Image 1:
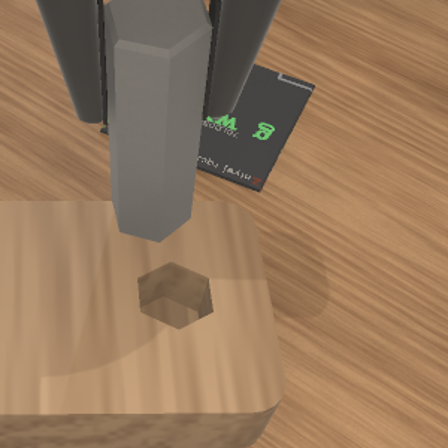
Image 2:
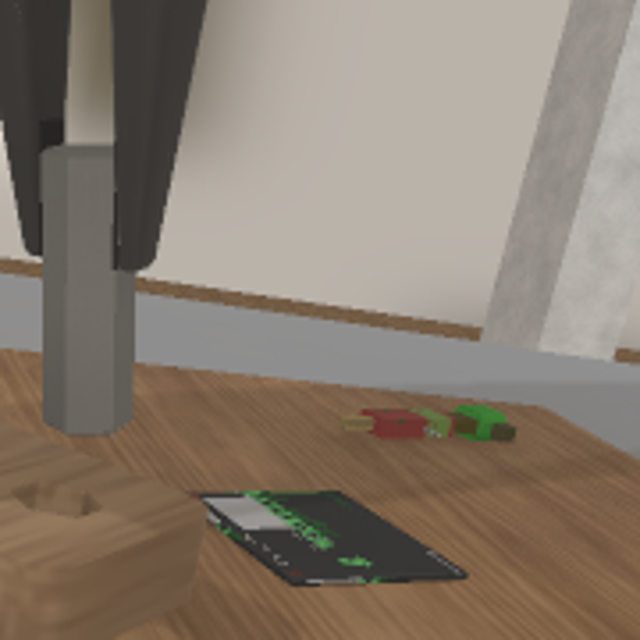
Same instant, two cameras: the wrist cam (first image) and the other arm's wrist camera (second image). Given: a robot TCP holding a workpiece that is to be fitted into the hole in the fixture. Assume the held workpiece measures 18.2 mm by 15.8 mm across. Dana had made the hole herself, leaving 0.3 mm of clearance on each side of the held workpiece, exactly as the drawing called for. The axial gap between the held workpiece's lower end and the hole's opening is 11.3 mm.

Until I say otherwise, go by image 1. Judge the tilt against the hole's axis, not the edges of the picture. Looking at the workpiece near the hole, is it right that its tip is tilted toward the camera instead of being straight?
No

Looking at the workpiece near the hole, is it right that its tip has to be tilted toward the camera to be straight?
Yes

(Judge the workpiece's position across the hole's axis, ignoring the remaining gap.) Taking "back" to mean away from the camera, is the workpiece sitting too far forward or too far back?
too far back

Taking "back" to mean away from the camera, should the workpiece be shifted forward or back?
forward

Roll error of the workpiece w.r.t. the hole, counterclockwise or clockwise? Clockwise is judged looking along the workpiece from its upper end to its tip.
Counterclockwise

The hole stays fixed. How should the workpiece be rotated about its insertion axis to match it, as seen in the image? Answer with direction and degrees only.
clockwise 8 degrees

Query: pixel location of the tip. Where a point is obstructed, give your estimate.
(150, 210)

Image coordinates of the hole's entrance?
(175, 294)

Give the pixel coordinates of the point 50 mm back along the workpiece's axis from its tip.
(156, 36)

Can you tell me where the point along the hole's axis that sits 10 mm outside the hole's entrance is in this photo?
(181, 267)

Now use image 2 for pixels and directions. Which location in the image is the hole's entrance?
(57, 499)

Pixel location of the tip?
(87, 424)

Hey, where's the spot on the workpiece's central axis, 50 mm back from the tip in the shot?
(89, 173)

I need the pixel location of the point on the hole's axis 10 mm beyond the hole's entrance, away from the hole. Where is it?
(65, 450)

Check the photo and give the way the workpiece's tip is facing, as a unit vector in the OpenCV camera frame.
[0.00, 0.95, 0.33]

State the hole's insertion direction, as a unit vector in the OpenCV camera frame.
[-0.16, 0.94, 0.29]

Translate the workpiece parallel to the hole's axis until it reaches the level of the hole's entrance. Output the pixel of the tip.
(78, 476)

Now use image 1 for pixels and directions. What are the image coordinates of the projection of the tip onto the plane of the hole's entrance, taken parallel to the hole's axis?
(144, 243)

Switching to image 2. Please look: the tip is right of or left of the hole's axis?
Right

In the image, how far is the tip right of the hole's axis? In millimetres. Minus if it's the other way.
+3.3

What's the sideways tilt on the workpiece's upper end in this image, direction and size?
Left, 9°

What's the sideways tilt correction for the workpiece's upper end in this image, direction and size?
Right, 9°
